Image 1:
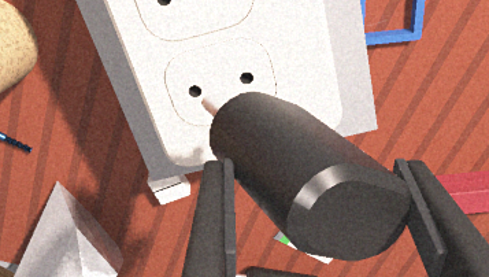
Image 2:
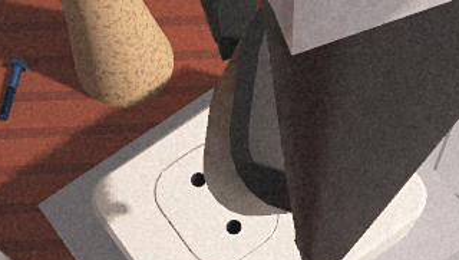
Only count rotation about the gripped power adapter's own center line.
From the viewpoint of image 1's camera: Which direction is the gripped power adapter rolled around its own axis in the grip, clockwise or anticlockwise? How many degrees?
26 degrees clockwise
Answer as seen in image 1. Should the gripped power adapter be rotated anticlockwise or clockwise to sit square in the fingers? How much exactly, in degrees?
26 degrees anticlockwise
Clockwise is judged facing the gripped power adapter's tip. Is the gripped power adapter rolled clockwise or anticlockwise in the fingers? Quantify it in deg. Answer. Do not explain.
26 degrees anticlockwise
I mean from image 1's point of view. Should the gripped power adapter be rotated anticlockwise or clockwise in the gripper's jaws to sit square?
Anticlockwise
